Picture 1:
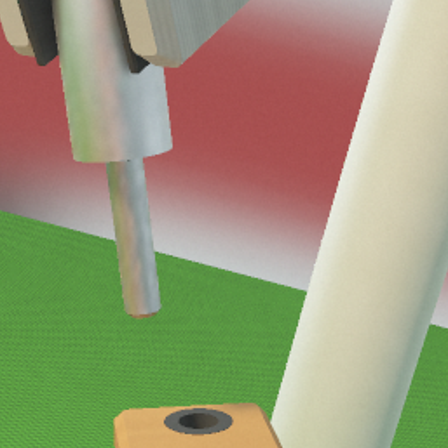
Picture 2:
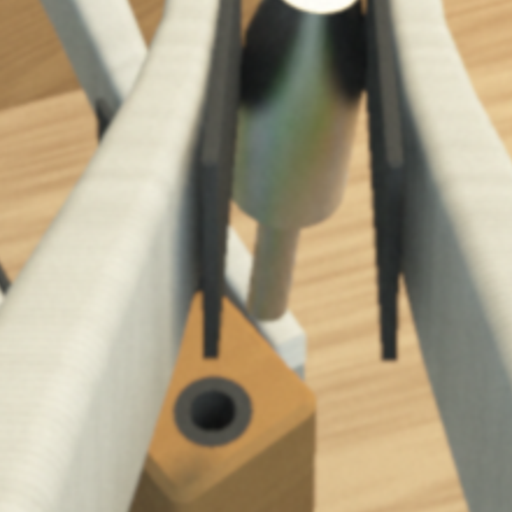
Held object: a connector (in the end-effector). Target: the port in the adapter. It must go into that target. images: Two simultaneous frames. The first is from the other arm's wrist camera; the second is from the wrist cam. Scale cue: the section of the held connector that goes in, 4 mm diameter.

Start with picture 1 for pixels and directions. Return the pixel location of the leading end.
(143, 314)
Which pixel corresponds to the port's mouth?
(198, 421)
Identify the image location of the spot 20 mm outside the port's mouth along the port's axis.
(197, 250)
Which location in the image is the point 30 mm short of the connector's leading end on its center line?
(108, 36)
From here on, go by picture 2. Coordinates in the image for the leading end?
(266, 308)
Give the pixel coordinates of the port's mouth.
(213, 411)
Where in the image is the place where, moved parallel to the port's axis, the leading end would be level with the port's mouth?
(266, 385)
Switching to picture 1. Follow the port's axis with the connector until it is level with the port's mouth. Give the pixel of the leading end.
(146, 420)
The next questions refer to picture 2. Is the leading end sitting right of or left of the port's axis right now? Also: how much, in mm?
Right, 5.4 mm
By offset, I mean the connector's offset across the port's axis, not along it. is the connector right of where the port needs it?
yes
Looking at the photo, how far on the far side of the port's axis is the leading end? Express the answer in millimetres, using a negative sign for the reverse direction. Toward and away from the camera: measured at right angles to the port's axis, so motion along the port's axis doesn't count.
2.6
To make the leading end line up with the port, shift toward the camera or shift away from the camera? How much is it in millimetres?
Toward, 2.6 mm
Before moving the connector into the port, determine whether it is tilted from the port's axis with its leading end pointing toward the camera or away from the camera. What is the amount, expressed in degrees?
Toward, 2°
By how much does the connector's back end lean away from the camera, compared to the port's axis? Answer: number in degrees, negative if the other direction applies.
2
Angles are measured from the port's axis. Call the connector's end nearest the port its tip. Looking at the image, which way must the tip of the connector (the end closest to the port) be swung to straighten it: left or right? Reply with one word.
right
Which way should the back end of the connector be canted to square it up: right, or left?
It should be canted left.
